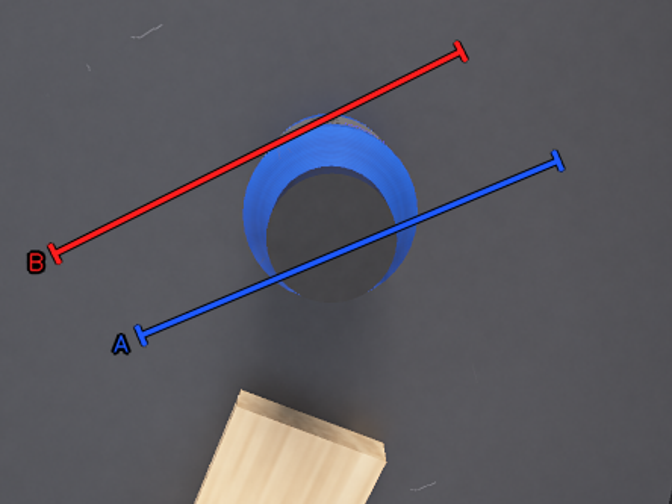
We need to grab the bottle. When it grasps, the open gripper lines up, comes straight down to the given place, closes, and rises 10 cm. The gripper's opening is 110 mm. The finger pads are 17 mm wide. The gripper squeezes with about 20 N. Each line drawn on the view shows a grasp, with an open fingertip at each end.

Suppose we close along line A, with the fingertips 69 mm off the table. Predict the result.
It's held firmly, and lifts cleanly.
